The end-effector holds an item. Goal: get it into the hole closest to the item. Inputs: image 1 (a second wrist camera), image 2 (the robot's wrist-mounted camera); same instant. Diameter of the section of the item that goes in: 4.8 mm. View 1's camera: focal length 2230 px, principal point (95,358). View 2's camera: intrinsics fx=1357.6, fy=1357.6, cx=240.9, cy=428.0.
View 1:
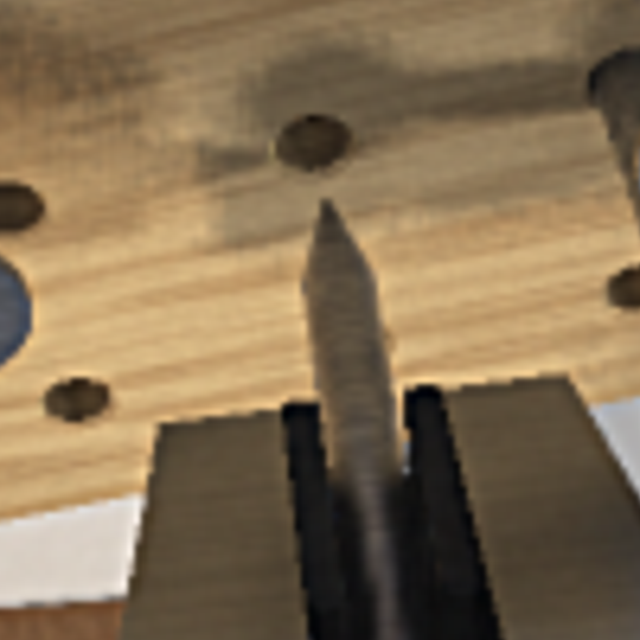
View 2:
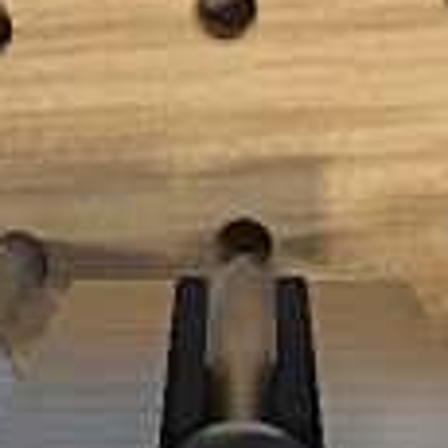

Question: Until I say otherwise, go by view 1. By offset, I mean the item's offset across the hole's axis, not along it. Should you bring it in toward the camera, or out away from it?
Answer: In toward the camera

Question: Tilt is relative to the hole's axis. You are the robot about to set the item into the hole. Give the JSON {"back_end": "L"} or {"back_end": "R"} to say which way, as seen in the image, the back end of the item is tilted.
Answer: {"back_end": "L"}

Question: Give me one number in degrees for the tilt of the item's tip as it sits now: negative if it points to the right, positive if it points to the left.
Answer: -2°
